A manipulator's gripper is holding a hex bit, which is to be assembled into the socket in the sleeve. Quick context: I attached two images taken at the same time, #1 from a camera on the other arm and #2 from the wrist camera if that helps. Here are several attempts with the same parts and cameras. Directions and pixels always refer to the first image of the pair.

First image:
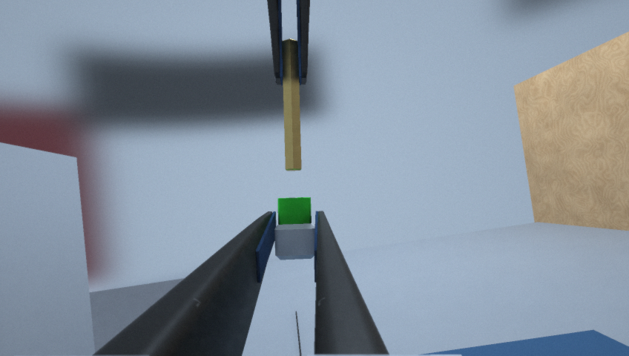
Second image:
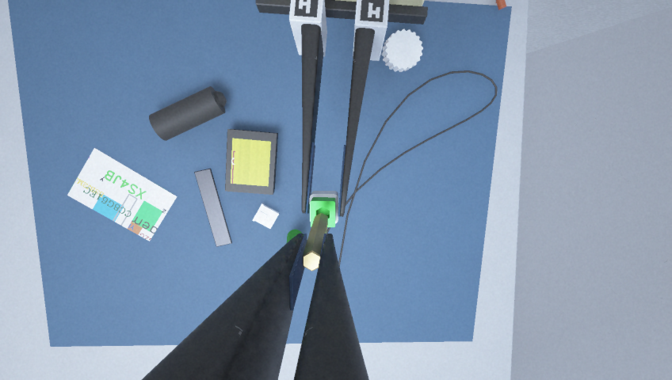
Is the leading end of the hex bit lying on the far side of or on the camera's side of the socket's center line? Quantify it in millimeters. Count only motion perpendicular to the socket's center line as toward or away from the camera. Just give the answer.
0.0 mm

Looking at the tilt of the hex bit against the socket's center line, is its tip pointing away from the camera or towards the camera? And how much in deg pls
0°

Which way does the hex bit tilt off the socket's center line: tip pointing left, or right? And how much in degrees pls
0°
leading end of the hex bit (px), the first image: (293, 170)
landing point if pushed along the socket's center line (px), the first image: (294, 197)
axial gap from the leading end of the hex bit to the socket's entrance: 11.4 mm

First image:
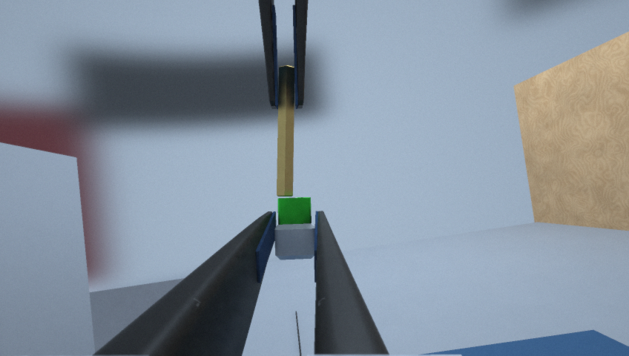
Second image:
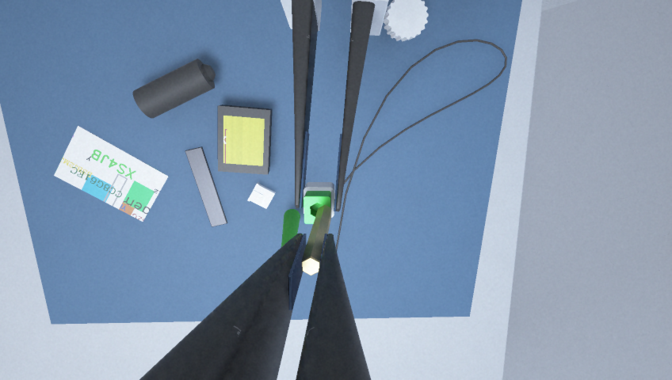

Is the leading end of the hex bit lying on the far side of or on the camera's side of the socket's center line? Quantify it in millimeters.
far side, 0.4 mm

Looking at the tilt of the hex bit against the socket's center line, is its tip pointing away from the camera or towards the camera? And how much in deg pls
towards, 1°

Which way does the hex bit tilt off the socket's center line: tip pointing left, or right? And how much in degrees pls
left, 2°
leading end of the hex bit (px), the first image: (284, 196)
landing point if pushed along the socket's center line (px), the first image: (284, 198)
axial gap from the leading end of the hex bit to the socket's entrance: 0.6 mm

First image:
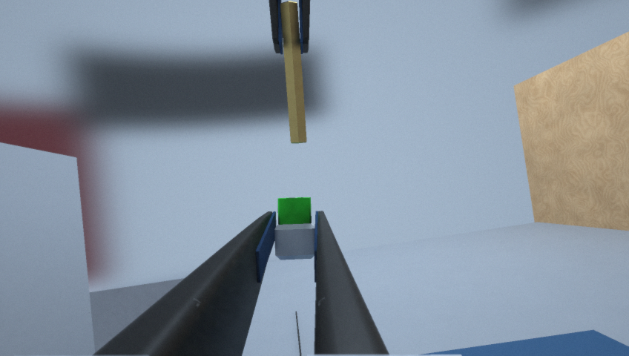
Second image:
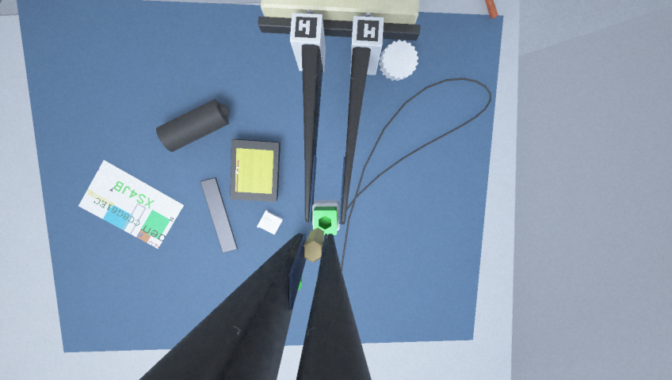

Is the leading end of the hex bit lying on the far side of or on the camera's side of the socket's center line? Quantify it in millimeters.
camera's side, 0.2 mm

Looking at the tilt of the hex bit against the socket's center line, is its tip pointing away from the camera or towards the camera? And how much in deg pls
away, 11°

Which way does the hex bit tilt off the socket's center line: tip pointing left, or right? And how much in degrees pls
right, 3°
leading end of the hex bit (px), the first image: (298, 142)
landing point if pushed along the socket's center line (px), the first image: (300, 197)
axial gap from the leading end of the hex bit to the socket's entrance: 22.8 mm

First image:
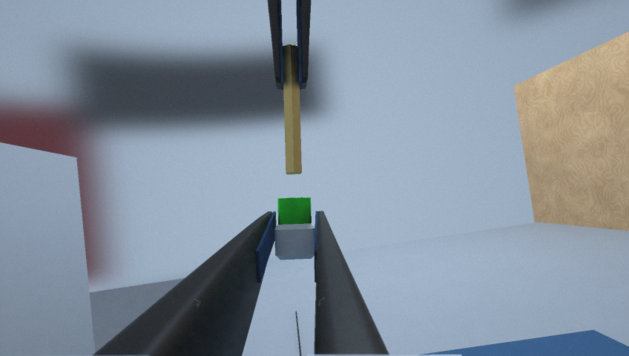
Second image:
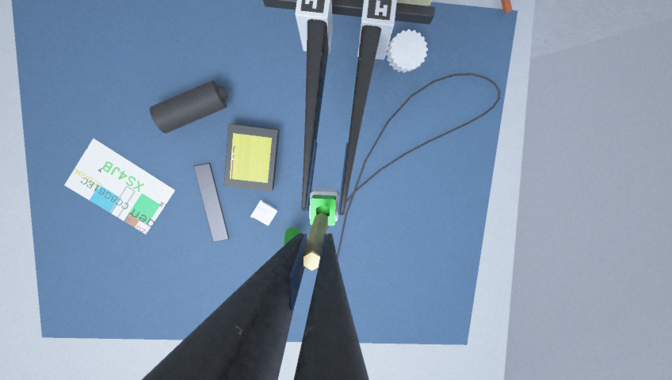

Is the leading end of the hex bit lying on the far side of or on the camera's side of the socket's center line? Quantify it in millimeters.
far side, 1.6 mm

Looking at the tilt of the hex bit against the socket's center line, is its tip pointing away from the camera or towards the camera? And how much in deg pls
0°

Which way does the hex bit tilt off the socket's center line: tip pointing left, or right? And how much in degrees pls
0°
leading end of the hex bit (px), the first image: (293, 174)
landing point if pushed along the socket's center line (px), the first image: (294, 197)
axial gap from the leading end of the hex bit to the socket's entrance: 9.9 mm

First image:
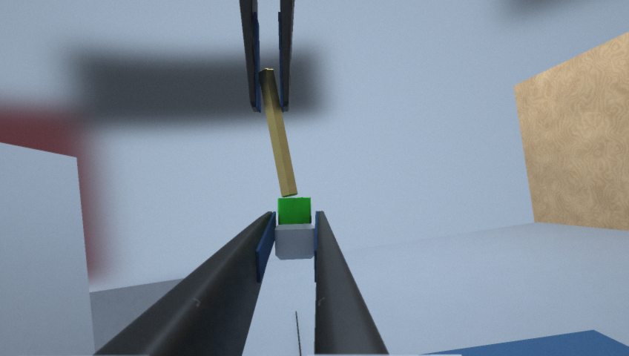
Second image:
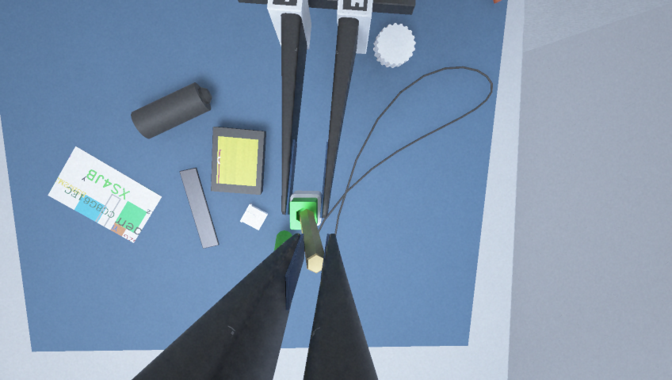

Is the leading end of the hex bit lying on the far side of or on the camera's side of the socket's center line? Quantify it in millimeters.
camera's side, 0.2 mm

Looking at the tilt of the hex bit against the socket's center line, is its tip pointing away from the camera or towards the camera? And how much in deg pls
towards, 4°

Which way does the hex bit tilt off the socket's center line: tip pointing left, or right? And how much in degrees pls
right, 9°
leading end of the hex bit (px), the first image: (290, 196)
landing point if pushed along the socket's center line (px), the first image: (290, 197)
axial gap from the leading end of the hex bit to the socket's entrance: 0.7 mm
